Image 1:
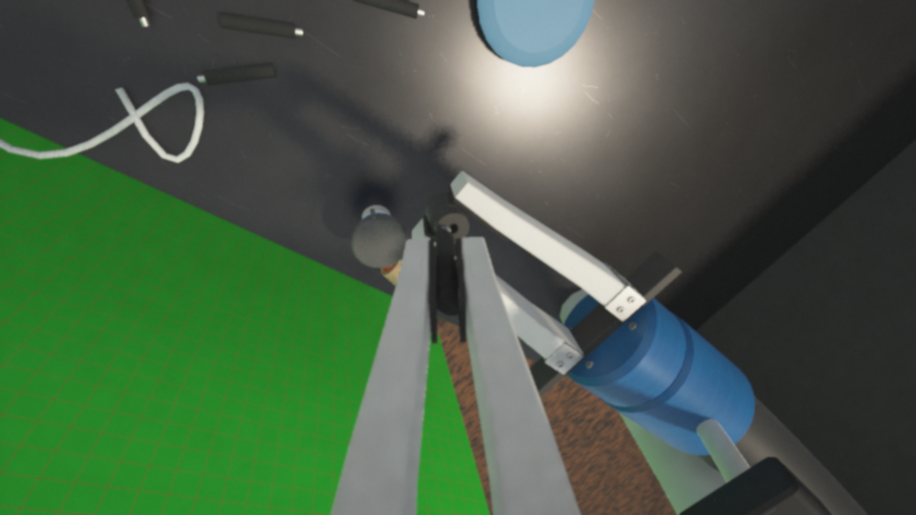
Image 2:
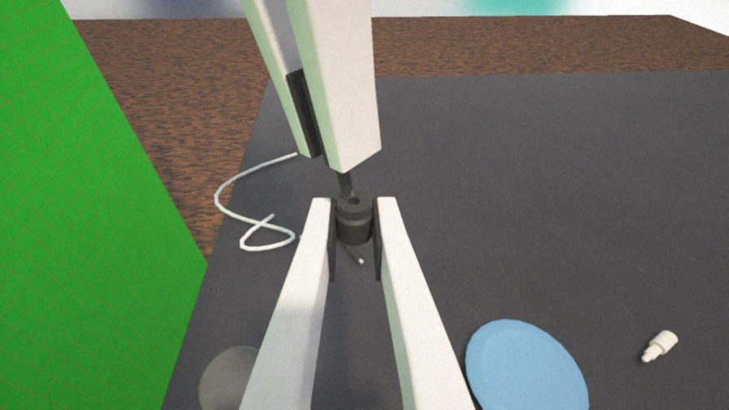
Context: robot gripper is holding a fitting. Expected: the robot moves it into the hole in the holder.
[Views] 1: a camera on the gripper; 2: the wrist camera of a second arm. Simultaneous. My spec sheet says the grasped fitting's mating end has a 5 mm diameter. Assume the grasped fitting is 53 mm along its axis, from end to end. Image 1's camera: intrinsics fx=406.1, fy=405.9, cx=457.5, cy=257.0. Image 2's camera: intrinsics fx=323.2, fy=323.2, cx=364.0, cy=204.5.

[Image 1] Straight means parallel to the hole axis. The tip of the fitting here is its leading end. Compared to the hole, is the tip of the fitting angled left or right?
Right.
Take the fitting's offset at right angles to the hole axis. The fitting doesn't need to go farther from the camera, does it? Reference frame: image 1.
Yes, it does.
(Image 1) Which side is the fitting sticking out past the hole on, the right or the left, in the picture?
left
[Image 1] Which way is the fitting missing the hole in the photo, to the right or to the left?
It's missing it to the left.
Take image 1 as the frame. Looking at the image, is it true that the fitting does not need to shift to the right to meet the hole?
No
